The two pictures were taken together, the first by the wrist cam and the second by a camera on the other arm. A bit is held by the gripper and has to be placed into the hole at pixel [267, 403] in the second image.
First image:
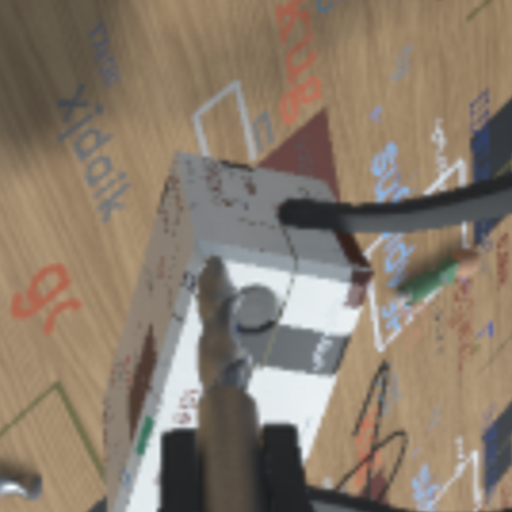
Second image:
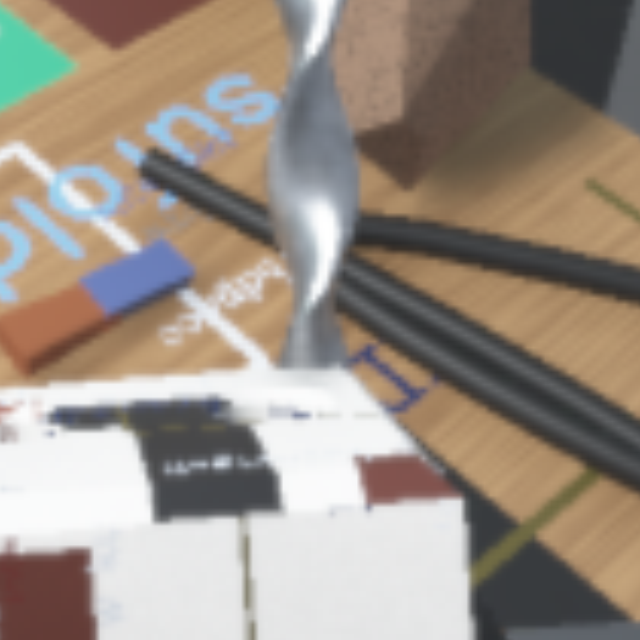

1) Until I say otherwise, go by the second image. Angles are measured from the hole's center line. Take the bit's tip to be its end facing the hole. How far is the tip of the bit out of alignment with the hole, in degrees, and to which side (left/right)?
4 degrees, left
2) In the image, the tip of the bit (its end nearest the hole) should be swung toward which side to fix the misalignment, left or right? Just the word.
right
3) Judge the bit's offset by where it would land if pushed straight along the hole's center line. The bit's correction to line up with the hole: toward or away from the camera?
Toward
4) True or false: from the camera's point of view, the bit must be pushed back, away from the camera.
False
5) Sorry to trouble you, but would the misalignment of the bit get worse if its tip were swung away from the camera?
No
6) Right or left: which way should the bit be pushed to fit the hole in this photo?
It should be pushed to the left.
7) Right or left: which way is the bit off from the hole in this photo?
It's off to the right.
